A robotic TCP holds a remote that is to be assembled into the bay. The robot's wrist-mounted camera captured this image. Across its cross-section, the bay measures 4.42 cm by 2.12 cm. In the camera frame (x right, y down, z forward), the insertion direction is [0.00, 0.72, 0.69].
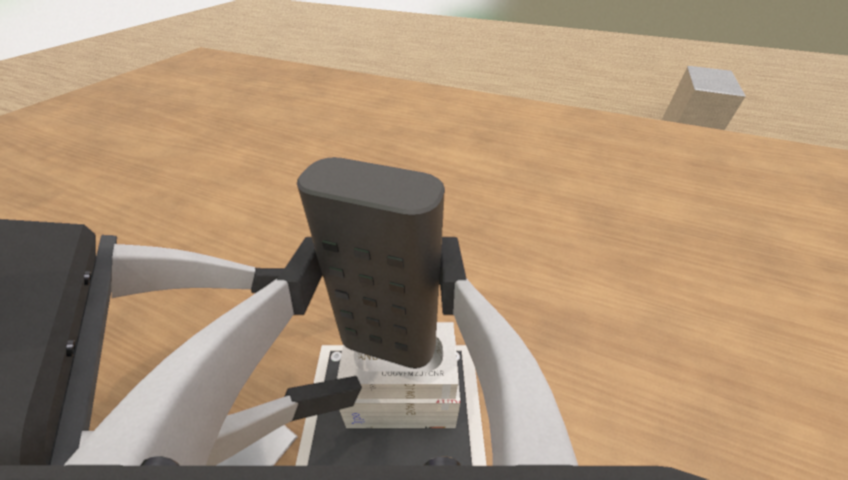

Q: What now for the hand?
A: Roll the remote 18.0 degrees counterclockwise, as seen from its top. Shift the remote 5 mm right and 5 mm away from the camera. Then slide it straight in.
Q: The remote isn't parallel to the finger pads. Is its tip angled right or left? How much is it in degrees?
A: 0.0 degrees
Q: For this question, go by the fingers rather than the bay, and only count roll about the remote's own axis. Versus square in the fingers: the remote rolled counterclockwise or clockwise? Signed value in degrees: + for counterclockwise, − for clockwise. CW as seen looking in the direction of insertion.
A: -18.0
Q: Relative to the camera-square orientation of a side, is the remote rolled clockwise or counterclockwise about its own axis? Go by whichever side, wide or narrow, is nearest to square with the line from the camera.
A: clockwise
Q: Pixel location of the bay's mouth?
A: [398, 351]
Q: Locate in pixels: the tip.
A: [388, 340]
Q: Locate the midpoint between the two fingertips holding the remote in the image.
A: [382, 252]
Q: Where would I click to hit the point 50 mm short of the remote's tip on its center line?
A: [379, 264]
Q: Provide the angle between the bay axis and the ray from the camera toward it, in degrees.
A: 29.5 degrees
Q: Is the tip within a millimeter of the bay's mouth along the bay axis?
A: no
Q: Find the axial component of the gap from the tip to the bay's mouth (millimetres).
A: 20 mm
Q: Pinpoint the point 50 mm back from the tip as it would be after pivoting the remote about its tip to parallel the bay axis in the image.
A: [379, 264]
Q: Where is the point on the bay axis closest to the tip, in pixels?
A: [397, 329]
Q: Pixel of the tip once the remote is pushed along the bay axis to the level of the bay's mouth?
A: [390, 362]
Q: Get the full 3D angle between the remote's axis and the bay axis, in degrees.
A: 0.0 degrees
